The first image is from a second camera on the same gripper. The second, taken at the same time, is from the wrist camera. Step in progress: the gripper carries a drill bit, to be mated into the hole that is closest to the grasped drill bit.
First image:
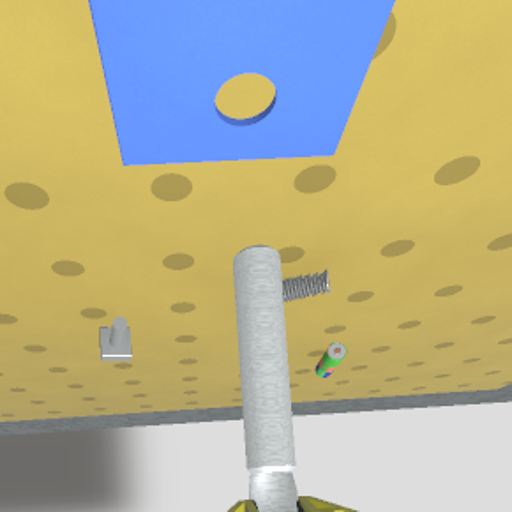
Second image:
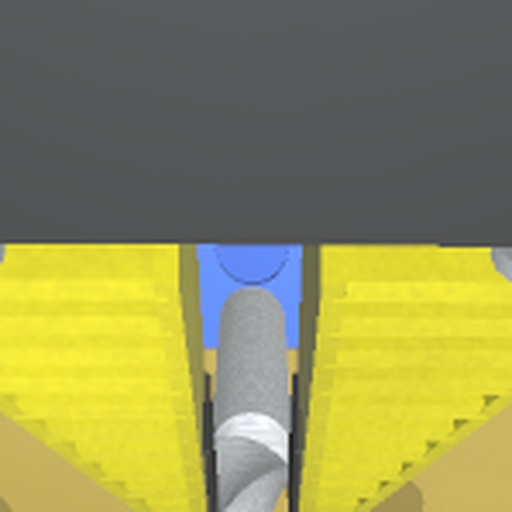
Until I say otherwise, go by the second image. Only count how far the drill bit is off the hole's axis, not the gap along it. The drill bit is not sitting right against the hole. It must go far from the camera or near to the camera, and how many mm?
Near to the camera, by 1 mm.

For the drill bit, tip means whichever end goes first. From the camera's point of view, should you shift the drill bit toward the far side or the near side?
The near side
